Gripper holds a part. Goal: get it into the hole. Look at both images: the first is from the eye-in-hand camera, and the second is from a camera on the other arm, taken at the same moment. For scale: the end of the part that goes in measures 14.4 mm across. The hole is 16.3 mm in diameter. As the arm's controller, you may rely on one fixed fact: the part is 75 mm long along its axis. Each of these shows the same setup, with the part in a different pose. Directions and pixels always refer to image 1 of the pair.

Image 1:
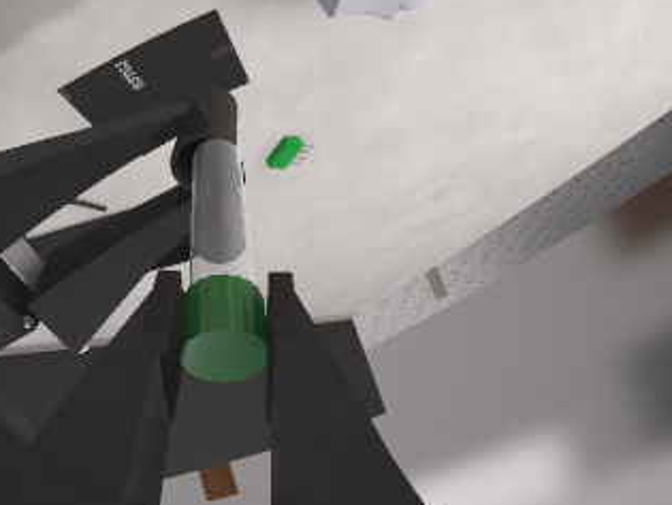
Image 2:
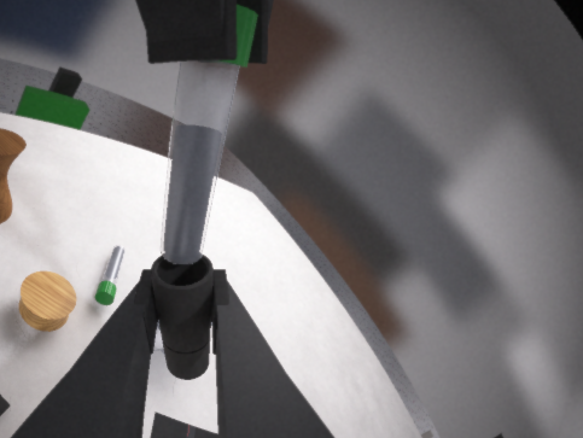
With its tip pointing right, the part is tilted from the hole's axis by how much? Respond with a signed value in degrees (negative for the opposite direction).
-5
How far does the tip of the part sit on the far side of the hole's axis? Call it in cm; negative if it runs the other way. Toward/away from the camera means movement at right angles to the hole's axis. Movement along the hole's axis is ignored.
-0.4
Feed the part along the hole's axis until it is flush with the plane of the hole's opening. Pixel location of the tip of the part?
(217, 155)
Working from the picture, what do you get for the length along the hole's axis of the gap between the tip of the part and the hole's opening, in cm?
0.2

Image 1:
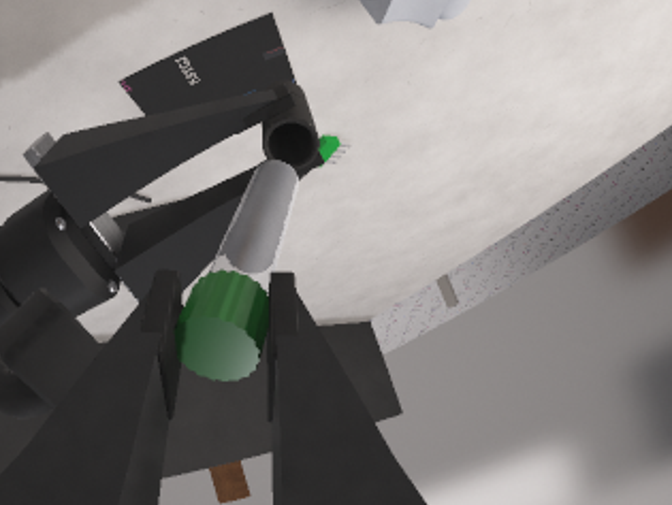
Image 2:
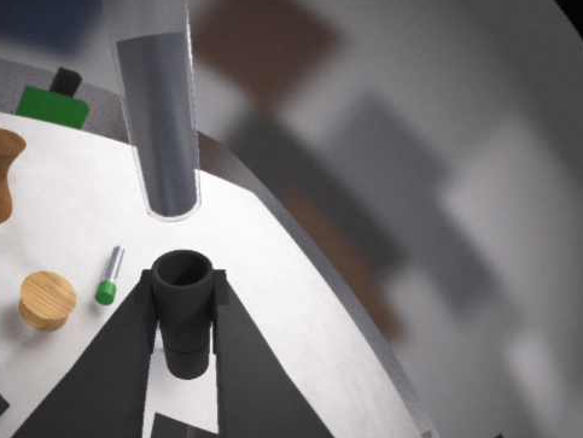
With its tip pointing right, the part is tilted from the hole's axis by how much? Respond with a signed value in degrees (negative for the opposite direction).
11
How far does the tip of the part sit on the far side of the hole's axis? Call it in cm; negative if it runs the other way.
0.1
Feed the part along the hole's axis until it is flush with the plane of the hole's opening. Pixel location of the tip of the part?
(274, 150)
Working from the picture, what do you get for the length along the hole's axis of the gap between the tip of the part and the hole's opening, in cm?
2.5
